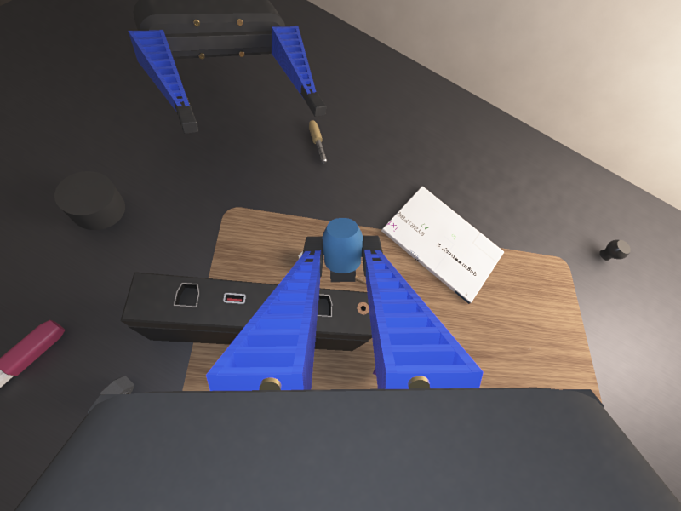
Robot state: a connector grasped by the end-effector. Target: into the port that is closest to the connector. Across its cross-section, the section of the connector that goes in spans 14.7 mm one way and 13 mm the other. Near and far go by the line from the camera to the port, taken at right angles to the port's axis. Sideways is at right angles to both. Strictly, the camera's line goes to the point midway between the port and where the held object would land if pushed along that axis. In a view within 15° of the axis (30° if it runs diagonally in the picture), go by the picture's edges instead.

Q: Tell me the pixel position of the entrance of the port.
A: [322, 305]

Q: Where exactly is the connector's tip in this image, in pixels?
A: [342, 271]

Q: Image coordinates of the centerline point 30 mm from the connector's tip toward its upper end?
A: [342, 232]

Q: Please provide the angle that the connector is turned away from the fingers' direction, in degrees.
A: 67°

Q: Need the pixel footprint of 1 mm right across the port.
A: 1.4

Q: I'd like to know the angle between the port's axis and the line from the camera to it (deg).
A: 18°

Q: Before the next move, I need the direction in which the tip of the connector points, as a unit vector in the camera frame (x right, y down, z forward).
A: [0.01, 0.64, 0.77]

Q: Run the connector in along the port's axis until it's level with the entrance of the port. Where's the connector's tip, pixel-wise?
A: [322, 305]

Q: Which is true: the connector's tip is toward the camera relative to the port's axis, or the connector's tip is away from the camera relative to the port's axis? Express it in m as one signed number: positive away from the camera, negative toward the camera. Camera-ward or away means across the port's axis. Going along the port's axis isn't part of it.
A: 0.000

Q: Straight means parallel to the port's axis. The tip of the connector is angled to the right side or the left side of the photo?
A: It is angled to the right side.

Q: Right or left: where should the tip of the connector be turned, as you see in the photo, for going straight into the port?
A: left

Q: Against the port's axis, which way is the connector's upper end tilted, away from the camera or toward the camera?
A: Away

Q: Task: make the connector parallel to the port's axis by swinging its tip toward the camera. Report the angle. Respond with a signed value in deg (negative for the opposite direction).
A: -8
